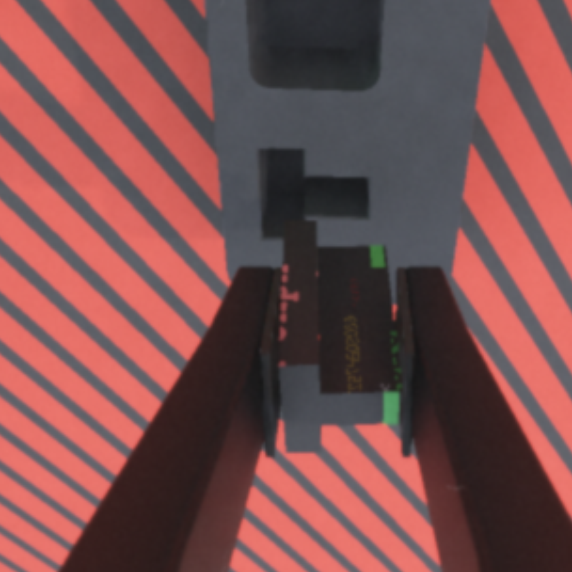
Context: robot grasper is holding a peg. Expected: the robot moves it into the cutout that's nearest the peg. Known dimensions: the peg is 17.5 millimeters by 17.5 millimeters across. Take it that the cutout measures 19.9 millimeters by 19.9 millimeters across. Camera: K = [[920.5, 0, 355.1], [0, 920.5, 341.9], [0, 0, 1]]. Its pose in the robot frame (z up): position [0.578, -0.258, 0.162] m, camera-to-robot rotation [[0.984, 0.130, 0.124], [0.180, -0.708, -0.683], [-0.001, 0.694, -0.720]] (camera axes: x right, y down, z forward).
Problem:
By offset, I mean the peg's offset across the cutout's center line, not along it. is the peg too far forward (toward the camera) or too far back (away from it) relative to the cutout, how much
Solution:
too far back, 4 mm
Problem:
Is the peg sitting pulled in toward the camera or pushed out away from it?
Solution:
Pushed out away from the camera, 4 mm.
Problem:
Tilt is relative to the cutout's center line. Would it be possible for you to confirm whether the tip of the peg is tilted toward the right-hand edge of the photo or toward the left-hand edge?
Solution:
It is tilted toward the left-hand edge.
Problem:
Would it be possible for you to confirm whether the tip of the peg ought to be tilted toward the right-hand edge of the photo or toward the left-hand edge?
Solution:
It ought to be tilted toward the right-hand edge.
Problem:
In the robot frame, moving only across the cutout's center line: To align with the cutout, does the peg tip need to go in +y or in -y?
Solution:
+y
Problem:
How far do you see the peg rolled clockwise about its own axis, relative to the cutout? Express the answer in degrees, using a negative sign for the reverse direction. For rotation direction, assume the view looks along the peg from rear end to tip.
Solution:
-2
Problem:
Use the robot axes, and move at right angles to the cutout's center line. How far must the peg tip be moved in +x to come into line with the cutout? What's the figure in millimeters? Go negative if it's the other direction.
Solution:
-5
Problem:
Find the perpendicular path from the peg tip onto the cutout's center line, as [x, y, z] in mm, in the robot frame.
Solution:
[-4.9, 3.8, 0.0]
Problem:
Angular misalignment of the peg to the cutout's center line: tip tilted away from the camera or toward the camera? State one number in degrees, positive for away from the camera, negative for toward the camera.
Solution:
5
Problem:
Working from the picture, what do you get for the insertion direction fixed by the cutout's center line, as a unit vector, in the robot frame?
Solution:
[0.00, 0.00, -1.00]
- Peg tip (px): (336, 261)
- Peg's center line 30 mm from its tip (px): (340, 373)
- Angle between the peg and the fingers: 10°
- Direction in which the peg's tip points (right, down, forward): [-0.04, -0.63, 0.77]
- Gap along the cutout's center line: 13 mm
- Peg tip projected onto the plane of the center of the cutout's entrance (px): (337, 217)
